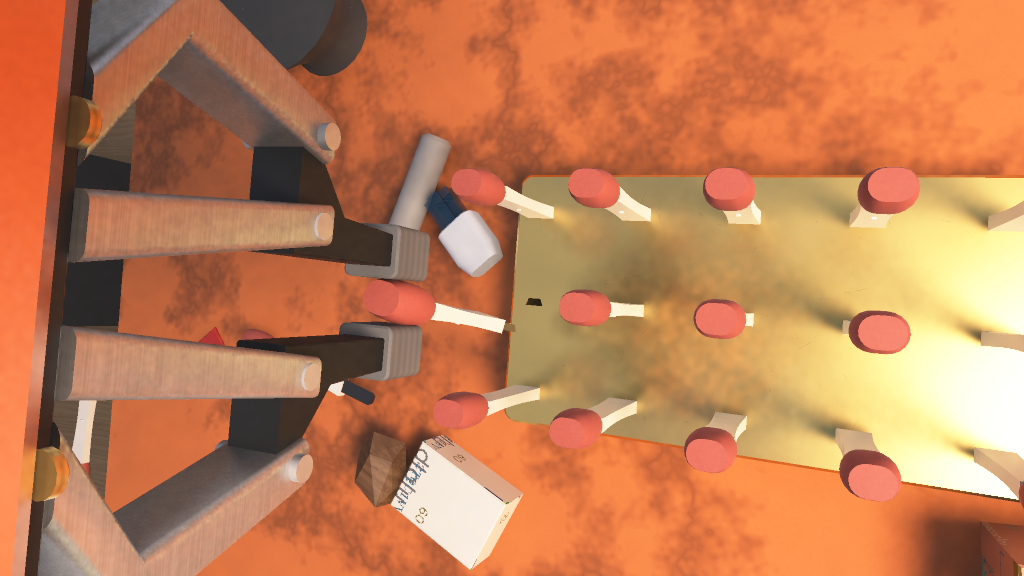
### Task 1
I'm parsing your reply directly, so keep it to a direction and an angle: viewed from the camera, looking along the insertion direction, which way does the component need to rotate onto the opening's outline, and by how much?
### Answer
counterclockwise 10.9°
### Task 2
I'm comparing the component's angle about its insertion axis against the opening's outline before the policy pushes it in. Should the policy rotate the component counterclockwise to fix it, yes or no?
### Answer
Yes.
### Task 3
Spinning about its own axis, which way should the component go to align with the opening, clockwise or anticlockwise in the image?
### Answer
It should go anticlockwise.
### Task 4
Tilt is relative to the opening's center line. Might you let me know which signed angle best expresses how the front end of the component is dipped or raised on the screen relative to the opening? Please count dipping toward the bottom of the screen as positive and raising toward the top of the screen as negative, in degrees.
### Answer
+5.6°
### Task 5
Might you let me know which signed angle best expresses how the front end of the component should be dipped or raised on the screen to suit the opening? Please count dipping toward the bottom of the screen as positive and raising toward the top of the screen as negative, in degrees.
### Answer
-5.6°
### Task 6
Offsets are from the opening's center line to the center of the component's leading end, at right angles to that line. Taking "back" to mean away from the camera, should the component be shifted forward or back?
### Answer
back
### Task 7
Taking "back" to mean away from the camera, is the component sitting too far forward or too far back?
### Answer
too far forward
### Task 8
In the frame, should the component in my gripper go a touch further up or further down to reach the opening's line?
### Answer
up
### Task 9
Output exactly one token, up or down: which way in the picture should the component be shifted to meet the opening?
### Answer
up
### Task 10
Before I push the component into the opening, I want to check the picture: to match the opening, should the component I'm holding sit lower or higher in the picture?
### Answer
higher
